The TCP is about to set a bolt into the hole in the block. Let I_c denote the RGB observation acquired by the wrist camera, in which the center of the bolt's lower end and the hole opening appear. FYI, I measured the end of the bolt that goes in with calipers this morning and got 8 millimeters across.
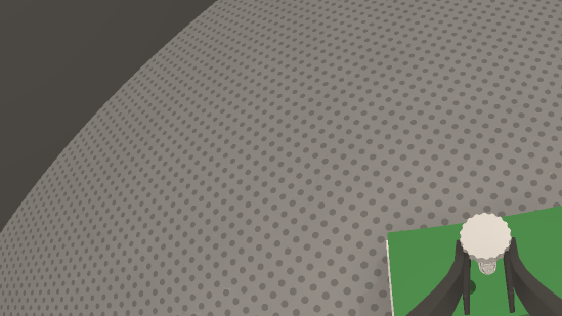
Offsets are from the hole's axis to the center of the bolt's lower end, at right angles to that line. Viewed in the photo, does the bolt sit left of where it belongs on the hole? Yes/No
No

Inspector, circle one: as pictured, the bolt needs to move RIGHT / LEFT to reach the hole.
Left
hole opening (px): (467, 287)
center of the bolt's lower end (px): (487, 266)
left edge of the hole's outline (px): (458, 288)
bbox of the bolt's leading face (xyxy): [479, 259, 496, 274]
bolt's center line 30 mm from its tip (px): (486, 244)
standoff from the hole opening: 27.7 mm
